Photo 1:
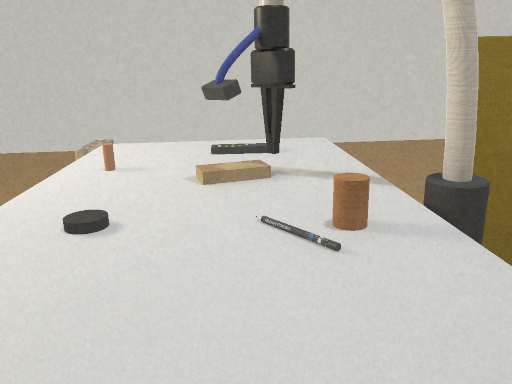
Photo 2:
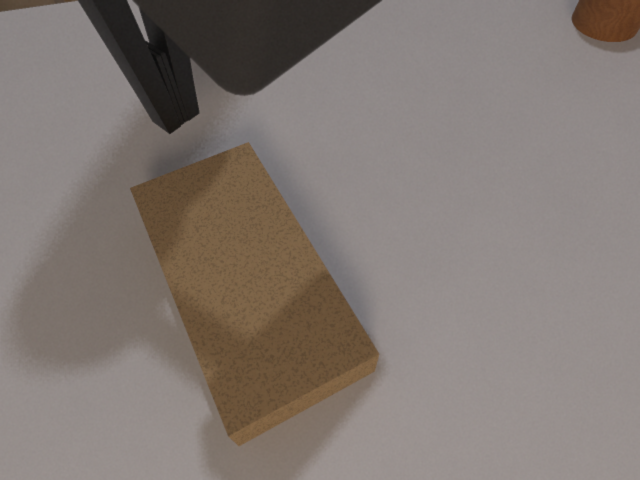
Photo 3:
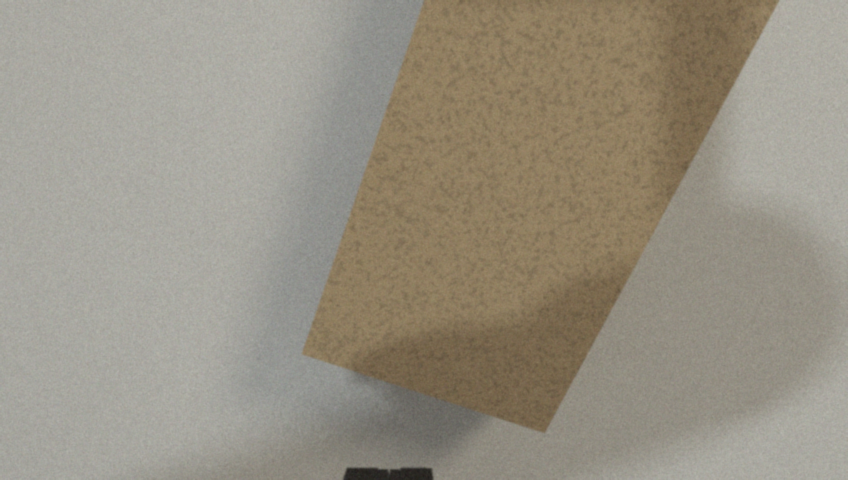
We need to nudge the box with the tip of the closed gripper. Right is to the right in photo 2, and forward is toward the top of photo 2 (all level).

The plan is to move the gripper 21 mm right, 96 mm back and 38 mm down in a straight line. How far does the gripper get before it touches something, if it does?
About 48 mm
